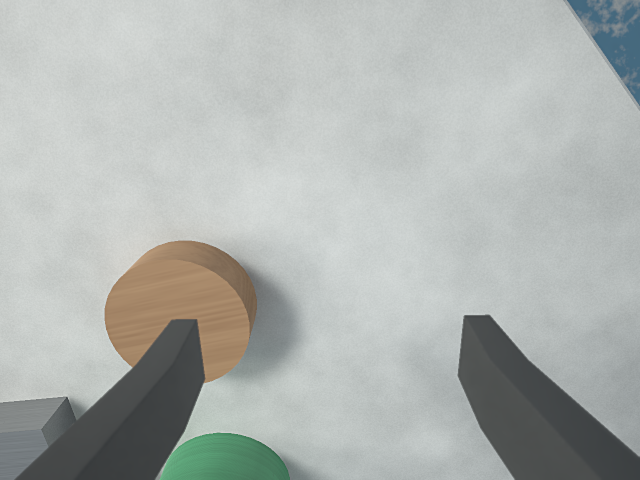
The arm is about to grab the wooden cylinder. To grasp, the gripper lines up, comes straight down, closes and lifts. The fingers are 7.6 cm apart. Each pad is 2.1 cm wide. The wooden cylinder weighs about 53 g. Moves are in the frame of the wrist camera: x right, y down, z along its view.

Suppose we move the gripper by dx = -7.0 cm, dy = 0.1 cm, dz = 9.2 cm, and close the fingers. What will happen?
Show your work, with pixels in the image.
Open fingertips: (110, 307) and (261, 305)
Their height above the table: 1.1 cm
Way in: clear.
The fingers overlap it by 1.4 cm from their tips.
Width at the pads: 6.8 cm
Once gripped, the pads press on it head-on.
Weight: about 53 g
Center of mass: (184, 313), 0.3 cm horizontally from the middle of where it's gripped
The pads can hold that.
Answer: It's held firmly, and lifts cleanly.

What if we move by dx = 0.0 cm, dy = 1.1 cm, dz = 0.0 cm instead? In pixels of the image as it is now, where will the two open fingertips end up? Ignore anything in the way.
(201, 388) and (460, 385)

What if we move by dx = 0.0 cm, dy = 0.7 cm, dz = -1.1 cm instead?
(191, 384) and (472, 381)
